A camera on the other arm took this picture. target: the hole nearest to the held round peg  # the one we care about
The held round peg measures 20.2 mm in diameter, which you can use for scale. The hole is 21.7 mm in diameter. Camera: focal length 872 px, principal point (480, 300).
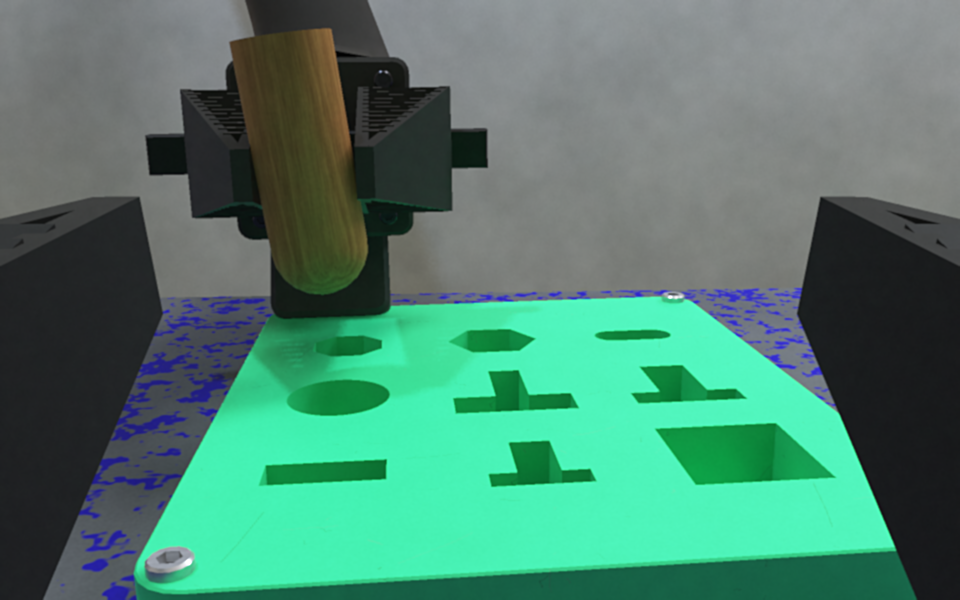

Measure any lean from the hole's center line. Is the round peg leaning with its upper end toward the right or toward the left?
Its upper end is leaning toward the left.
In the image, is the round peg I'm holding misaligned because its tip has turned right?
Yes
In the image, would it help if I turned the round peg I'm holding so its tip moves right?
No
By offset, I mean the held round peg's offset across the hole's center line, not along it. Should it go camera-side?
Yes.
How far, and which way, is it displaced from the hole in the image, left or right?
1 mm left
